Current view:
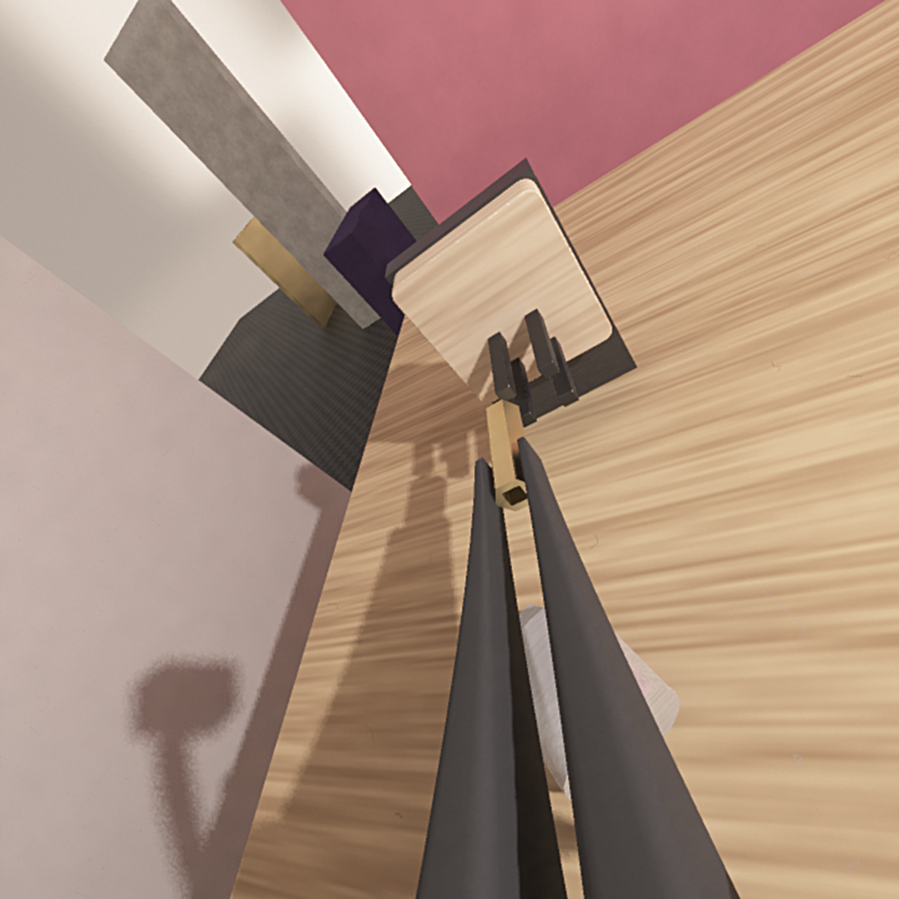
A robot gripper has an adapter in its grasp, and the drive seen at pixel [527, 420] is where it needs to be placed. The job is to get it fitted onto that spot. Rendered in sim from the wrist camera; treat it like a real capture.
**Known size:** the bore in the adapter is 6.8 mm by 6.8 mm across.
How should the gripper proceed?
Swing the adapter's back end 7° away from the camera, pivoting on its leading end. Shift the adapter 0.0092 m right and 0.0065 m away from the camera. Then guide it straight on.
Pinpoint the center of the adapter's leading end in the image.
(502, 414)
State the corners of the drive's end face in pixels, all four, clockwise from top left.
(517, 419), (529, 413), (536, 421), (524, 427)
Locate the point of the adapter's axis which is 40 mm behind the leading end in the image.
(513, 482)
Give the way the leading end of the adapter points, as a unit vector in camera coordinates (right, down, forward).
[0.00, -0.62, 0.79]
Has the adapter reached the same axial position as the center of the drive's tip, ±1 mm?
Yes
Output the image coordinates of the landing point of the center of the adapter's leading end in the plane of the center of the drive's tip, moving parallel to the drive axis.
(502, 412)
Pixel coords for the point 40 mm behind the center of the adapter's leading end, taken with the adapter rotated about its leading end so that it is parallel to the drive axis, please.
(513, 491)
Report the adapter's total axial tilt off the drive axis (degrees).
7°
